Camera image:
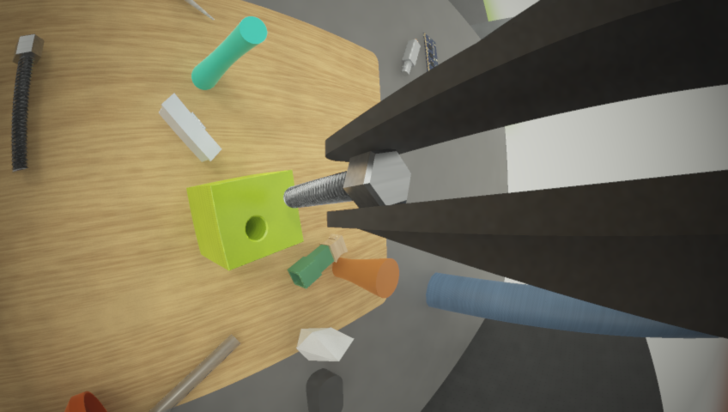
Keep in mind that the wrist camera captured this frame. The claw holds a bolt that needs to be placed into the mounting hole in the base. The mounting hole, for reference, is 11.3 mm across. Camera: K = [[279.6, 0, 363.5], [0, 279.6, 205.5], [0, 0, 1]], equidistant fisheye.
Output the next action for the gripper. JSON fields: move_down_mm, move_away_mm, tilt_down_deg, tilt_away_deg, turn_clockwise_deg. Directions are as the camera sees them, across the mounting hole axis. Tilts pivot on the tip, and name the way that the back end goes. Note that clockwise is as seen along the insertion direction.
{"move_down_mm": 15.8, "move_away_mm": -9.6, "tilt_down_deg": 4, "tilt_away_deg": 13, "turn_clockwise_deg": 0}
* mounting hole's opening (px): (256, 228)
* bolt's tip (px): (292, 197)
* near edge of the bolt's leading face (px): (283, 196)
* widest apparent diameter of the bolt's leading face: 21 px
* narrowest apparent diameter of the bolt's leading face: 19 px
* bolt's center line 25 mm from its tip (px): (319, 192)
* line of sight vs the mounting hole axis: 29 degrees
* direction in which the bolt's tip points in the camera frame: [-0.62, 0.06, 0.79]
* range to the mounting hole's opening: 13.4 cm
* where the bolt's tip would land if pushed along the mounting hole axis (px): (276, 197)
